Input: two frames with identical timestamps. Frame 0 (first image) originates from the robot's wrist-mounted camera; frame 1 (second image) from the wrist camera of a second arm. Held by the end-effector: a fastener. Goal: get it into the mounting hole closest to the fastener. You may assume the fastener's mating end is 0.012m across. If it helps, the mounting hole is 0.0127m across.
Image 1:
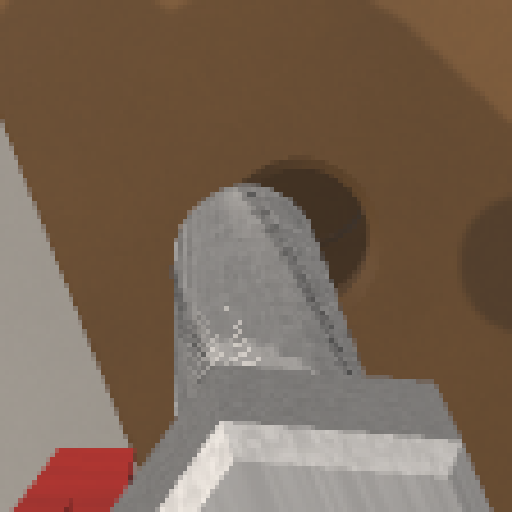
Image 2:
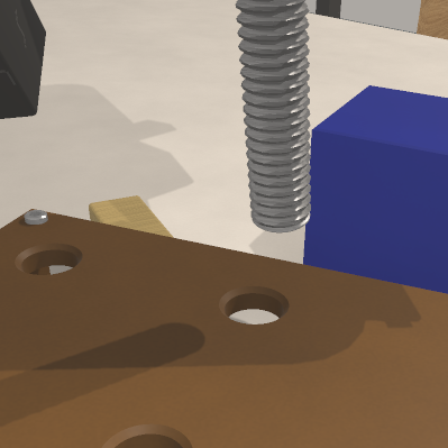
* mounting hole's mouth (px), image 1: [299, 242]
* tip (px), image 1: [244, 257]
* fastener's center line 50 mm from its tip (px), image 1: [284, 475]
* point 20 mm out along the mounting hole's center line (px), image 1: [289, 300]
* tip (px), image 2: [281, 218]
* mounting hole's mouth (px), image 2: [254, 304]
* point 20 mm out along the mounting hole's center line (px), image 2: [255, 219]
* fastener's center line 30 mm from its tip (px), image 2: [274, 62]
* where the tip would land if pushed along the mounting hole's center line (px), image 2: [277, 304]
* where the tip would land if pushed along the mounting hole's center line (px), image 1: [260, 203]
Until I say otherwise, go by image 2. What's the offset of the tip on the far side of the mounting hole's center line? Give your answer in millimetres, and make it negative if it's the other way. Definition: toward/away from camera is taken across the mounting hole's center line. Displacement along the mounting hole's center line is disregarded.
0
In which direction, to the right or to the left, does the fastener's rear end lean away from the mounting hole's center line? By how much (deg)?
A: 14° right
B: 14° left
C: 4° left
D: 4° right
C
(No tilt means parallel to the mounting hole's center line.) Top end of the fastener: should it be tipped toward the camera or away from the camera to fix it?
away
